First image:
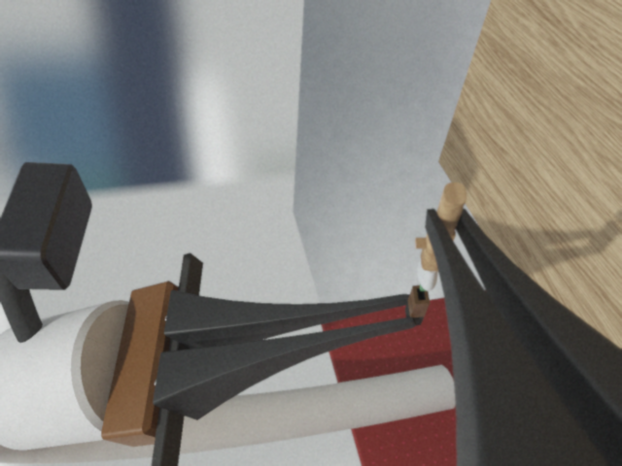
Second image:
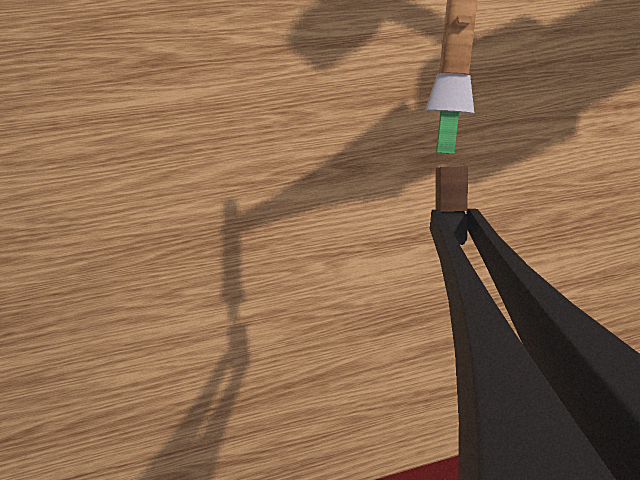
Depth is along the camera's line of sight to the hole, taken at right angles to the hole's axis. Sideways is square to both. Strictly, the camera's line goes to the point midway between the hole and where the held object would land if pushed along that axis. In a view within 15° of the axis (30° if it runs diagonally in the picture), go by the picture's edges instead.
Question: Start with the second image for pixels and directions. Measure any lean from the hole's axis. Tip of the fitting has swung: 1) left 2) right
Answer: 1

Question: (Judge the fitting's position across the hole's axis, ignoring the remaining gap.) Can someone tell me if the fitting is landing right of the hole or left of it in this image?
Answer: It's landing left of it.
